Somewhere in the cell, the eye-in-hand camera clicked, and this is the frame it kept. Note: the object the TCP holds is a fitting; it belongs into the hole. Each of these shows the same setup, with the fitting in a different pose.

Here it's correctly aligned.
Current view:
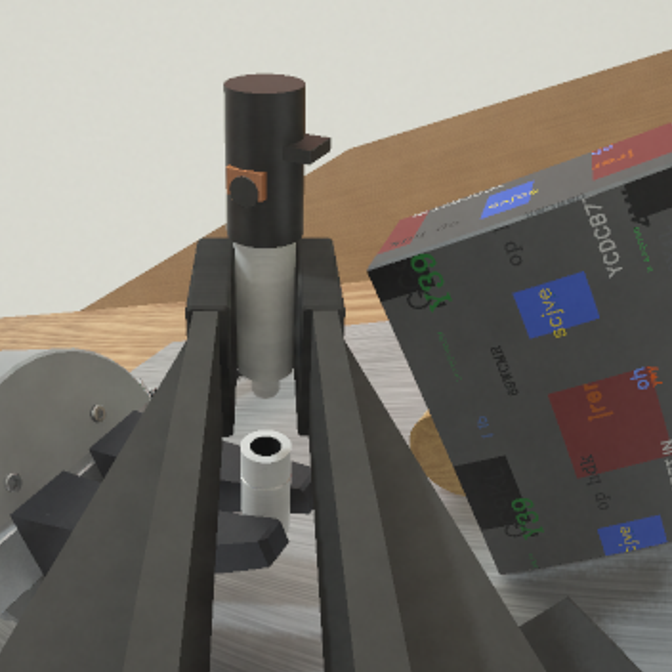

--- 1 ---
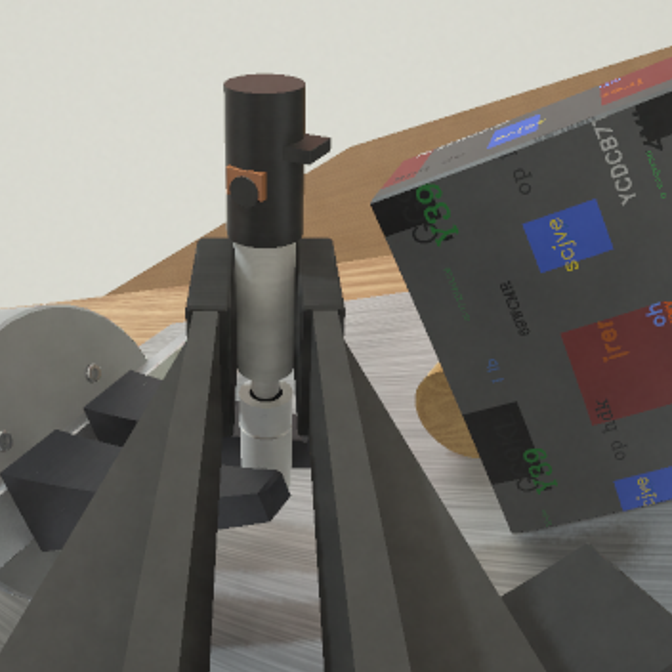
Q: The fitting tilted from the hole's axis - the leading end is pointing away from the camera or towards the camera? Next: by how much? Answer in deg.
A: 0.0°
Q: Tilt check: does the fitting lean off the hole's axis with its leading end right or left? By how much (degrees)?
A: 0.2° left
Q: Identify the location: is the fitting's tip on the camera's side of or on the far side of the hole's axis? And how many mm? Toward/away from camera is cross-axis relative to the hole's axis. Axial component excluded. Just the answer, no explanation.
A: 0.1 mm to the camera's side
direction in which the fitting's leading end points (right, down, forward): [0.00, 0.94, 0.35]

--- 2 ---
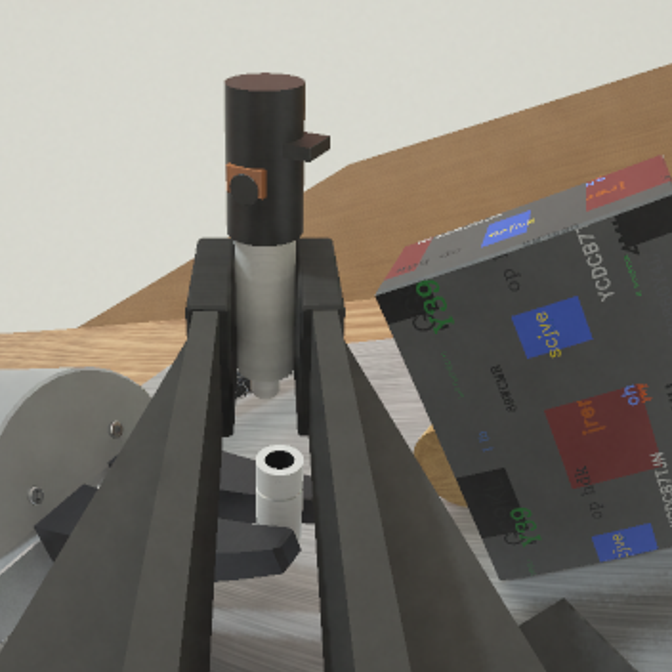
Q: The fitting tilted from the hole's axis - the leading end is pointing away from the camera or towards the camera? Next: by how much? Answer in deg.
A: 0.0°
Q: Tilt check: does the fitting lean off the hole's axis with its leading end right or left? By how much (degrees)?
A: 0.0°
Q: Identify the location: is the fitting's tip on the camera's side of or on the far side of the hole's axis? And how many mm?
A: 6.9 mm to the camera's side
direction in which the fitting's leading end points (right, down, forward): [0.00, 0.94, 0.34]

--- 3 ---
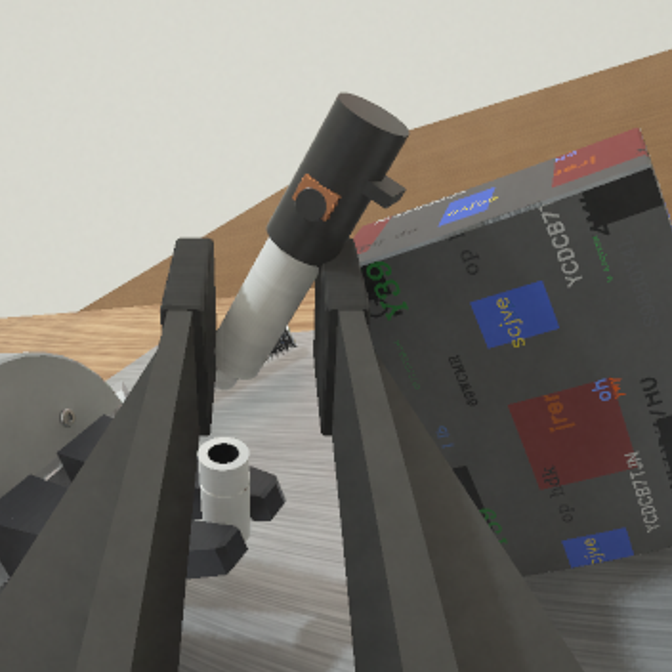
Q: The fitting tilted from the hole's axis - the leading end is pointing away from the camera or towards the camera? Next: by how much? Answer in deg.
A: 5.2° away
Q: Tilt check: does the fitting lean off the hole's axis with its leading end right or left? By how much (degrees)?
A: 25.6° left
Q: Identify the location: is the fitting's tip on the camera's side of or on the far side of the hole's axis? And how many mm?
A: 2.4 mm to the far side
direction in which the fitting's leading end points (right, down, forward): [-0.44, 0.82, 0.36]

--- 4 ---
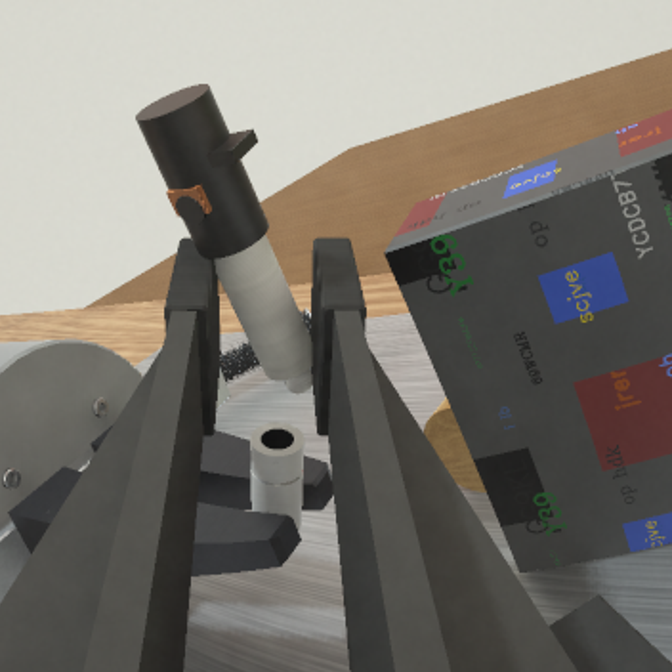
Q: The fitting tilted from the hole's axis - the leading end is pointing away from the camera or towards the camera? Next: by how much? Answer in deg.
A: 1.3° away
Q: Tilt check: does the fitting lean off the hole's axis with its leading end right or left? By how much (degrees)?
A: 21.4° right
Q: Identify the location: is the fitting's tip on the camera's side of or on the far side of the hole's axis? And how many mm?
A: 5.6 mm to the far side
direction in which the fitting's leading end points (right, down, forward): [0.37, 0.87, 0.34]

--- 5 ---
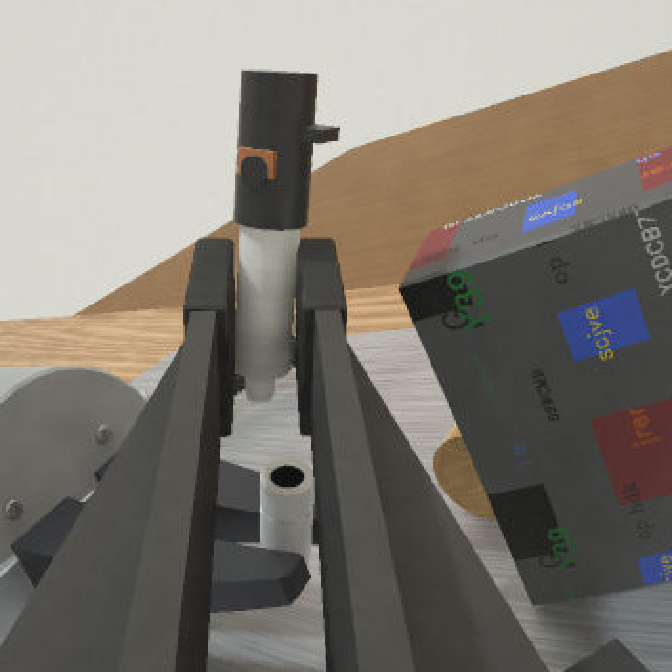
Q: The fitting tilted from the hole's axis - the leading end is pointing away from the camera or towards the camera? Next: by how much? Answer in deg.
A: 11.3° towards
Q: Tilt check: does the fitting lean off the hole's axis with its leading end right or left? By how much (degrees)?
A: 3.4° left
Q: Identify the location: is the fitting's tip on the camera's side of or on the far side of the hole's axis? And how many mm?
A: 8.9 mm to the far side
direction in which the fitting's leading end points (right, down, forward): [-0.06, 0.98, 0.16]

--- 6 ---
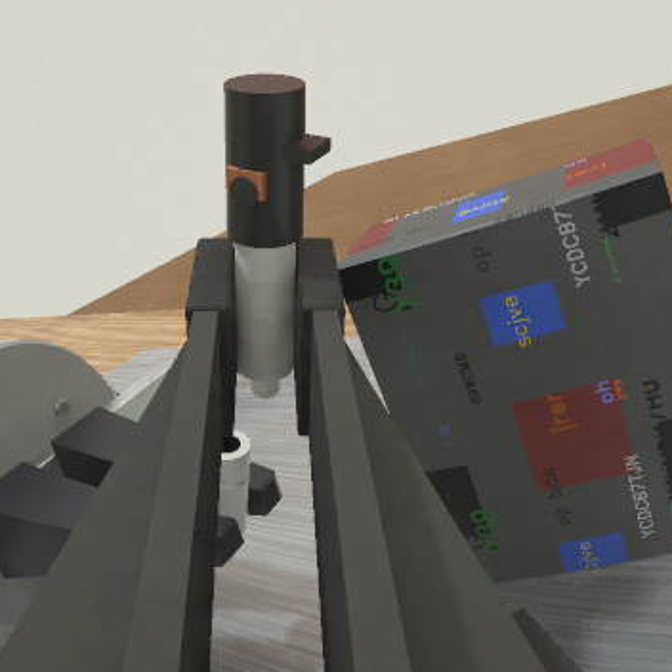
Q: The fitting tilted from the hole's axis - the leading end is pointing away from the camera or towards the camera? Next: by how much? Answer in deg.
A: 1.5° away
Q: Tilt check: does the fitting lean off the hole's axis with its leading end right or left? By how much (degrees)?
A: 3.1° right
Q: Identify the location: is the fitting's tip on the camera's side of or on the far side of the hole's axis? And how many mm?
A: 0.4 mm to the far side
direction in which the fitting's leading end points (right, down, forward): [0.00, 0.94, 0.35]

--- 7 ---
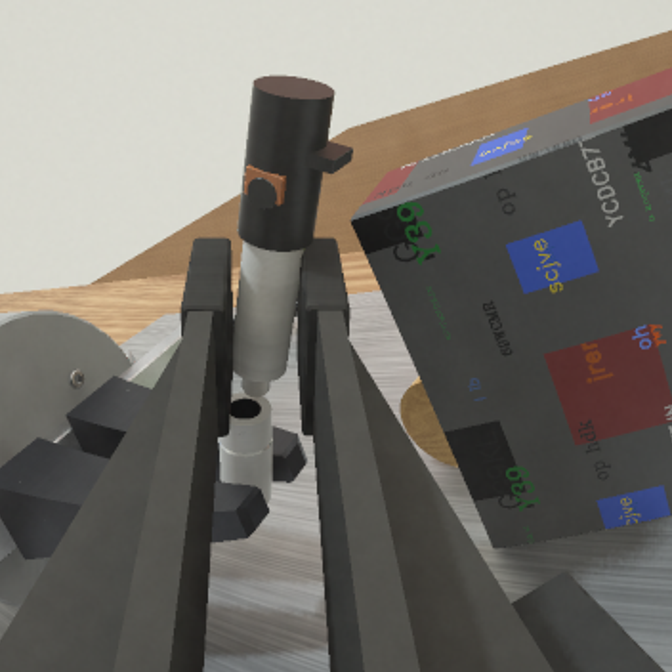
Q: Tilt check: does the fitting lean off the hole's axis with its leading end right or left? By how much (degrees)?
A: 6.4° left
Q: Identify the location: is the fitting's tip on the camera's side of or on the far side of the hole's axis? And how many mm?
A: 3.2 mm to the far side
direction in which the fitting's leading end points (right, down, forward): [-0.11, 0.92, 0.37]
